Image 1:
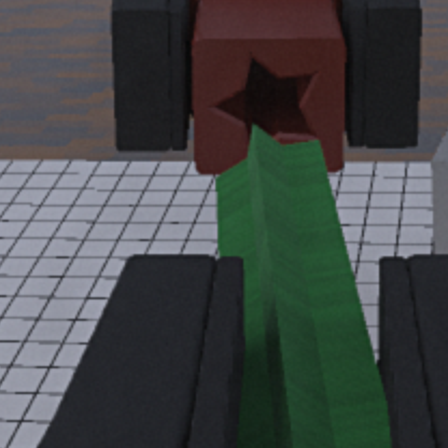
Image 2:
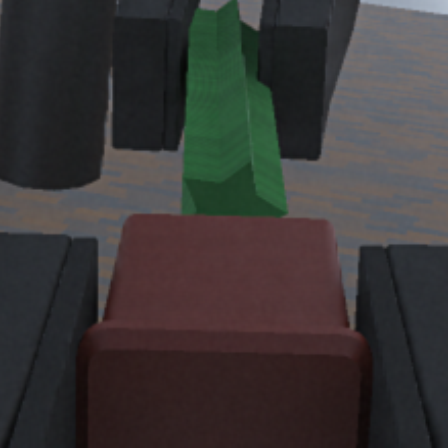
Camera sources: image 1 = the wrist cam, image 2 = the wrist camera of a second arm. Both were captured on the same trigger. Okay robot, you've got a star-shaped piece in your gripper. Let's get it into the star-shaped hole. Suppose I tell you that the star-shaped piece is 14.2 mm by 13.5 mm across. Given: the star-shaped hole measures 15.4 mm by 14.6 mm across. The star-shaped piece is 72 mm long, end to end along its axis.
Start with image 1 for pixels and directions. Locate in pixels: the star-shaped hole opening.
(269, 107)

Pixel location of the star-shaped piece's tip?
(273, 174)

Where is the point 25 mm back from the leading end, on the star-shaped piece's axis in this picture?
(286, 264)

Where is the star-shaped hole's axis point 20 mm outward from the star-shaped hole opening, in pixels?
(272, 161)

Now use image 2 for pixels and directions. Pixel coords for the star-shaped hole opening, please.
(226, 307)

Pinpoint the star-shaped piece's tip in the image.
(229, 211)

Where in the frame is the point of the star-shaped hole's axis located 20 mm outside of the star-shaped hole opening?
(229, 221)

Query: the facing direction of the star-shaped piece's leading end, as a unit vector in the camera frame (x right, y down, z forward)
[0.04, 0.25, -0.97]

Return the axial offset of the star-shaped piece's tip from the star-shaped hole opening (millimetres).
23

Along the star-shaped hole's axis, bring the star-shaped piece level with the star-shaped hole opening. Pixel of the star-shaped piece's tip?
(226, 309)

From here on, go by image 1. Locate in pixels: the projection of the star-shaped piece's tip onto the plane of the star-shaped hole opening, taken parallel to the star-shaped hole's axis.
(269, 109)

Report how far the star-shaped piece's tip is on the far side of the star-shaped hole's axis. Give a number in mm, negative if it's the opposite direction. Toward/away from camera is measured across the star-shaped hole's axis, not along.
0

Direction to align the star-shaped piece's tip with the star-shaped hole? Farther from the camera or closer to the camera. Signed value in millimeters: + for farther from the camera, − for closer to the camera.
0

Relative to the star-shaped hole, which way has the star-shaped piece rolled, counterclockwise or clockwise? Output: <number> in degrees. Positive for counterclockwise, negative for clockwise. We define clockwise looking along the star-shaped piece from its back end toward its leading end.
+2

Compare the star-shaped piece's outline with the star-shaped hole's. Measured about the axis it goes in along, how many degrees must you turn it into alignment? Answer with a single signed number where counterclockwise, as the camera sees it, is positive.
-2 degrees

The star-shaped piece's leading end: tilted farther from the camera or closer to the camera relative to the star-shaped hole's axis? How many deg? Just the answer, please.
1 degree farther

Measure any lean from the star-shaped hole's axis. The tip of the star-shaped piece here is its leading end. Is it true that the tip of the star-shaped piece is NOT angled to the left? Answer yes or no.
no

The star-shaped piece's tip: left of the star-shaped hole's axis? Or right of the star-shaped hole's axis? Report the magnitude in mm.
0 mm

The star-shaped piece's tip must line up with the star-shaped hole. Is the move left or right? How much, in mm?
0 mm

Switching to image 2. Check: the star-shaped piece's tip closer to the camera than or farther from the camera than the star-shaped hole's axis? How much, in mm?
0 mm
